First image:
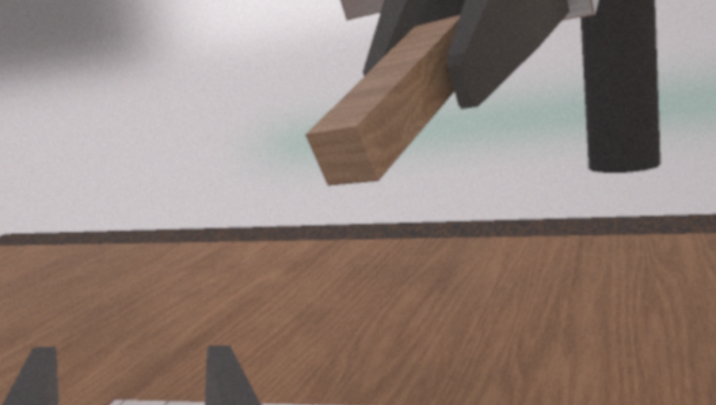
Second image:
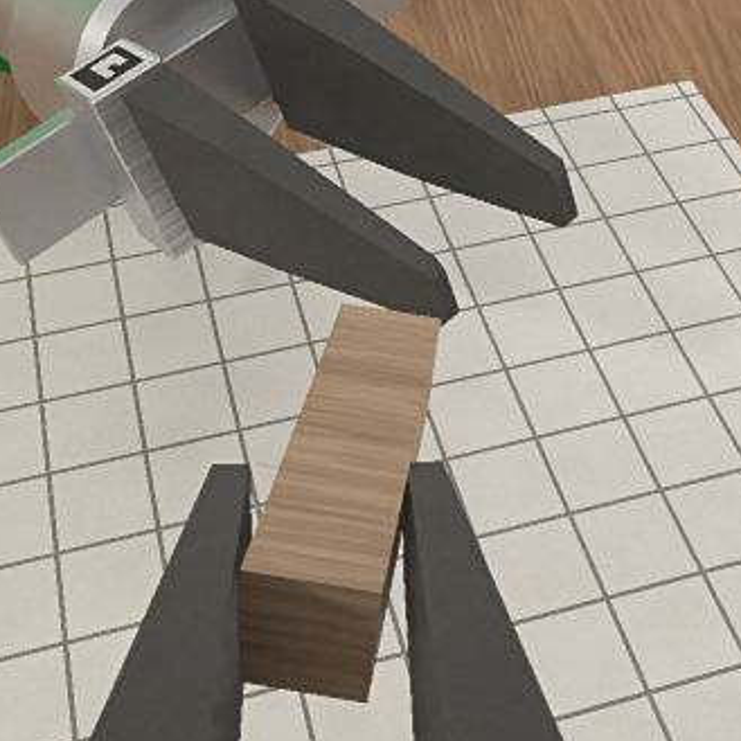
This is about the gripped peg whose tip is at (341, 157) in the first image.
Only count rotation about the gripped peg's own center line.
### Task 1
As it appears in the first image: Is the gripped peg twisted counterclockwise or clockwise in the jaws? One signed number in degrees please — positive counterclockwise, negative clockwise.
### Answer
5

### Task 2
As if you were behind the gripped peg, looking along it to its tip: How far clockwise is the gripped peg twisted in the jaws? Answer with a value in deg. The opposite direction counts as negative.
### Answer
5

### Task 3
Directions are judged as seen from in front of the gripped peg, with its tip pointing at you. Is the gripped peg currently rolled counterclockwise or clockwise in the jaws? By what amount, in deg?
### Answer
Counterclockwise, 5 degrees
